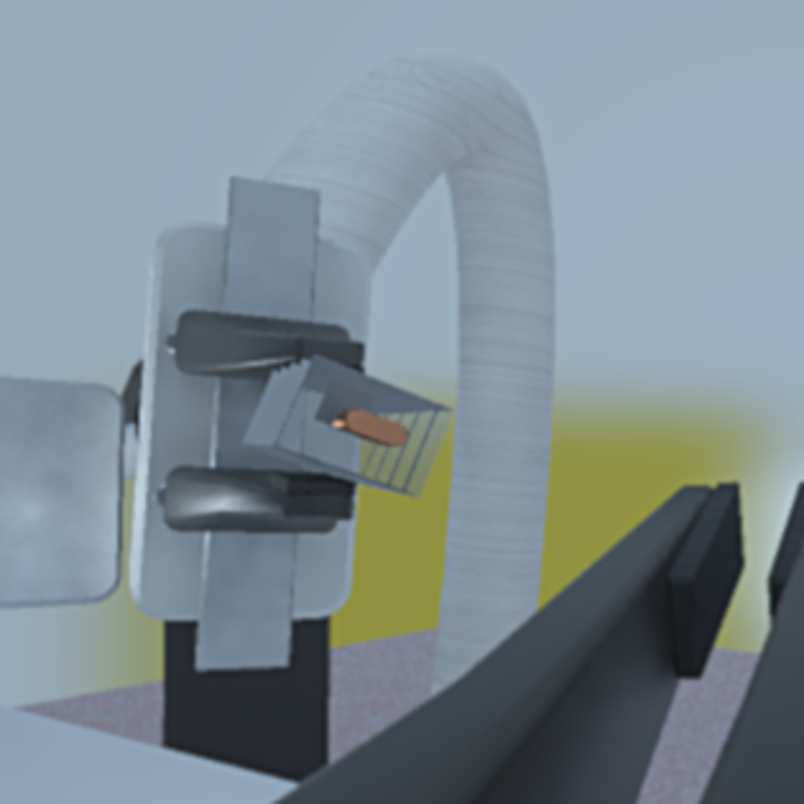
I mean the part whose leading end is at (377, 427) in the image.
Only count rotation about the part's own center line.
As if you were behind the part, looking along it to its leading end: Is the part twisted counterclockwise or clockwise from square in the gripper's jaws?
Counterclockwise
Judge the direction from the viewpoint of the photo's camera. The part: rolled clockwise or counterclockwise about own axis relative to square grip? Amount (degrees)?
18° clockwise
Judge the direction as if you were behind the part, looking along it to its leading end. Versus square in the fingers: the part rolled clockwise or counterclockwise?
Counterclockwise
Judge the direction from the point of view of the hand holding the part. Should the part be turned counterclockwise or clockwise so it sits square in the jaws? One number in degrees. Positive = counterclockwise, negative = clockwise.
-18
